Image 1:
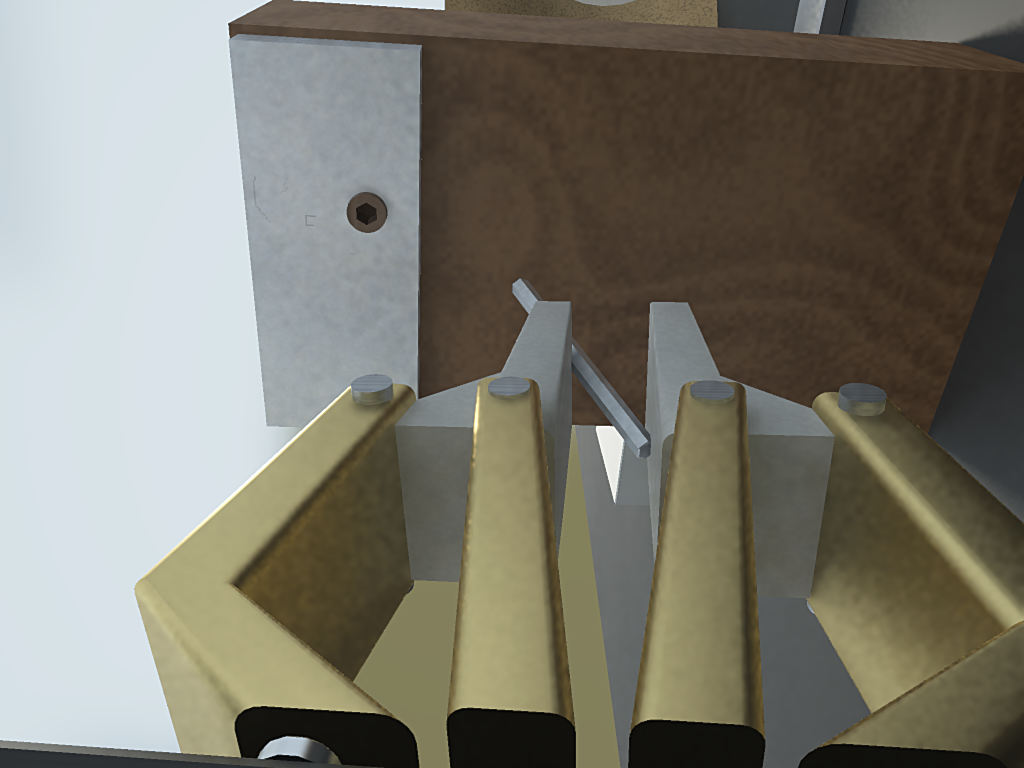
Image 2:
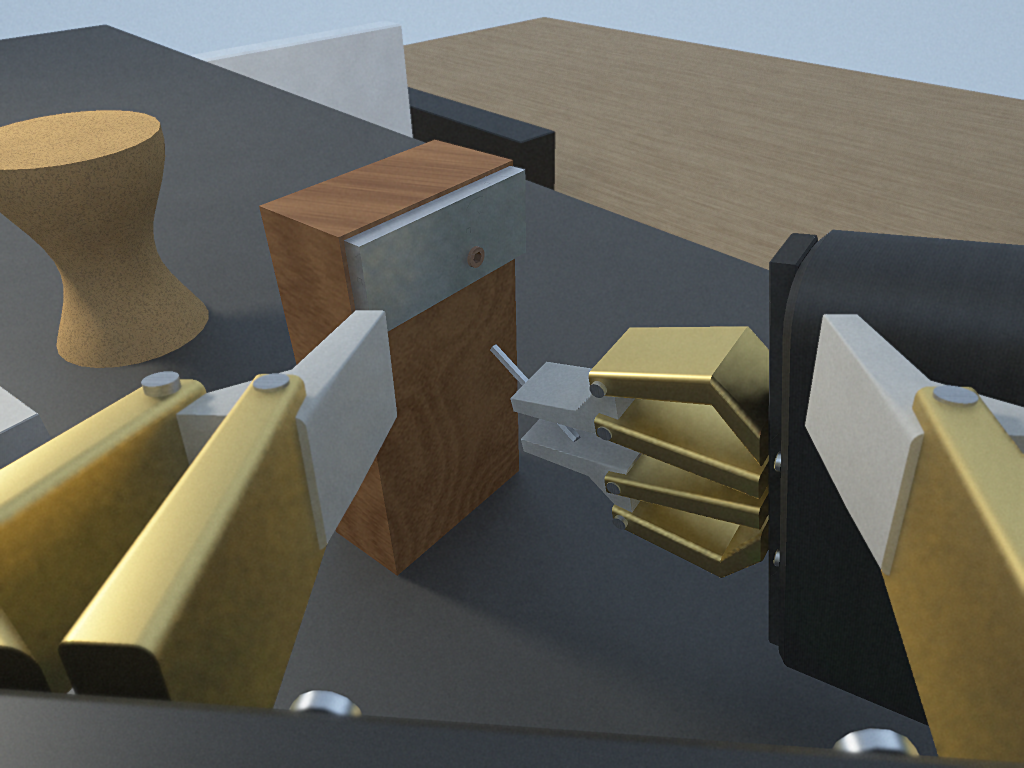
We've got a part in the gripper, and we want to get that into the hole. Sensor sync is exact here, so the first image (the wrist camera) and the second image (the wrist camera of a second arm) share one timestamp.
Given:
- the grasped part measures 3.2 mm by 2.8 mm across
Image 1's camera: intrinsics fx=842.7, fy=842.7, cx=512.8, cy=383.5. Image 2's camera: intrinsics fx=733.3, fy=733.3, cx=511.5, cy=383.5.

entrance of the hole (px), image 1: (366, 214)
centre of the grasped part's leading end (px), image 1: (519, 285)
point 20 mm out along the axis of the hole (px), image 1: (351, 257)
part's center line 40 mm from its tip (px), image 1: (639, 440)
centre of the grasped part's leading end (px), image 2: (493, 347)
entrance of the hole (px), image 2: (477, 257)
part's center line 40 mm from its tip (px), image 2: (572, 434)
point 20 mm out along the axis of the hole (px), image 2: (526, 275)
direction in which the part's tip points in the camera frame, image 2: [-0.63, -0.70, 0.35]
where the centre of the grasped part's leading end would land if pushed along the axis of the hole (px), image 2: (467, 336)
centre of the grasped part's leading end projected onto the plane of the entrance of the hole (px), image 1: (516, 259)
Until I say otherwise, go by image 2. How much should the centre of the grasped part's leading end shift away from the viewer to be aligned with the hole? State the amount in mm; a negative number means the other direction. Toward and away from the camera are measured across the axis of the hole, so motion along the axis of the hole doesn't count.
-10.6
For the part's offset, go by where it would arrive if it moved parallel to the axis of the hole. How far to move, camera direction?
10.6 mm toward the camera.
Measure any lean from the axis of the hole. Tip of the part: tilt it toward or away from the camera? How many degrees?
Away, 7°
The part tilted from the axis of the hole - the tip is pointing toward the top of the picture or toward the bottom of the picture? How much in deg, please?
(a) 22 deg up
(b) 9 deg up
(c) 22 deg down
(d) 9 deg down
a
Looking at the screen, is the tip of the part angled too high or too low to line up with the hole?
Too high
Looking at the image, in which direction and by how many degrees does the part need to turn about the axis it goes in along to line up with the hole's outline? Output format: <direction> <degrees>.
clockwise 6
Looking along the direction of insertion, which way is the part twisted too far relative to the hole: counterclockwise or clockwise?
counterclockwise
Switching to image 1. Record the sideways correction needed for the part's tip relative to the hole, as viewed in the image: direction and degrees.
Right, 22°
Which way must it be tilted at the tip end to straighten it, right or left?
right
